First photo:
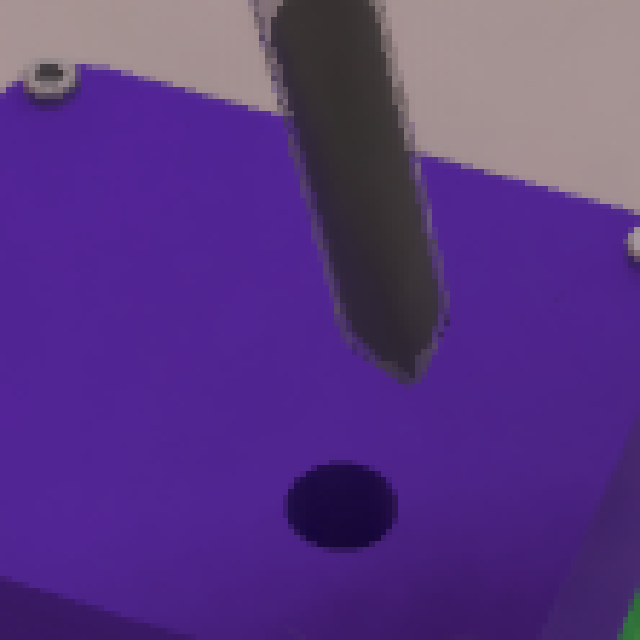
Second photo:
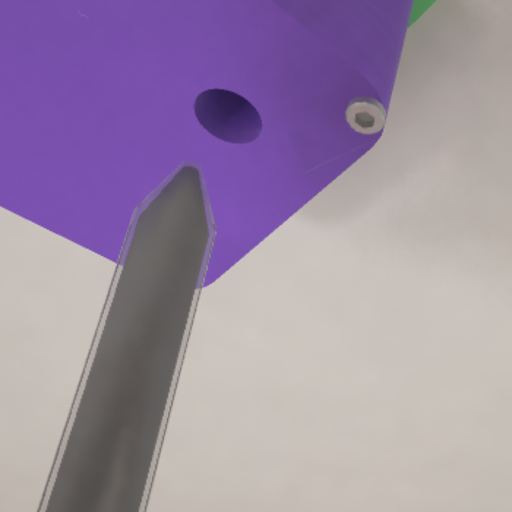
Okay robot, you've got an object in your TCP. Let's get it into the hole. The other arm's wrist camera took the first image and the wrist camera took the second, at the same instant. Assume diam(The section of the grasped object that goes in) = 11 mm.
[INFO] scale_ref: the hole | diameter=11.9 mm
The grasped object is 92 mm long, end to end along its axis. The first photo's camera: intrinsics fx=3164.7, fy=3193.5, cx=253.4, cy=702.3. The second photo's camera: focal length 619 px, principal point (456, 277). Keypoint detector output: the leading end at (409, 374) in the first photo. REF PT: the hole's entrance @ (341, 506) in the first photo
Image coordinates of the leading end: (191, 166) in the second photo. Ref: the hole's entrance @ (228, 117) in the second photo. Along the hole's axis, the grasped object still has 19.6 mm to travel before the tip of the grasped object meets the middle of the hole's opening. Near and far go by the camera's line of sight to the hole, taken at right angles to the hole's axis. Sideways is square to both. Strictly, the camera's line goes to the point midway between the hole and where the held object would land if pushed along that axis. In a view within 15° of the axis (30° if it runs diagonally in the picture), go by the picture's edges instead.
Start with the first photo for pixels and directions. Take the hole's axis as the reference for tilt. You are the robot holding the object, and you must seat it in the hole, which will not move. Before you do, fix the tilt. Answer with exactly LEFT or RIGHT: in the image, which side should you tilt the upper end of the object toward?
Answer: RIGHT

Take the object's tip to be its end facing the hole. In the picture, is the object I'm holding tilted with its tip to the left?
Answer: No

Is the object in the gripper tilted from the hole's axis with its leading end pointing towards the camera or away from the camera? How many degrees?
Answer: Away, 7°

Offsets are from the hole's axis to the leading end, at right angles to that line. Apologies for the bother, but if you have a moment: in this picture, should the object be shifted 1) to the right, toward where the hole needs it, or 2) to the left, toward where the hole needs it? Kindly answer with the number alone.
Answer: 2
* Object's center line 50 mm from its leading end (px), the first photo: (324, 30)
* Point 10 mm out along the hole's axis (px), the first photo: (342, 441)
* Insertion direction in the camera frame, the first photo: [0.01, 0.60, 0.80]
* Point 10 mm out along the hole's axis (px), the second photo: (210, 154)
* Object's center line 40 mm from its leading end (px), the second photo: (115, 435)
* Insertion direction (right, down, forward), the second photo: [0.08, -0.78, 0.62]
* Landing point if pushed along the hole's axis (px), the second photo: (231, 88)
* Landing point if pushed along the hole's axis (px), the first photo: (404, 504)

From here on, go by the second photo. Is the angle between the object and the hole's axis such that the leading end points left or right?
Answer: Left

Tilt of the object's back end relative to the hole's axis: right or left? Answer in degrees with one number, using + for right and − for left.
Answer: +8
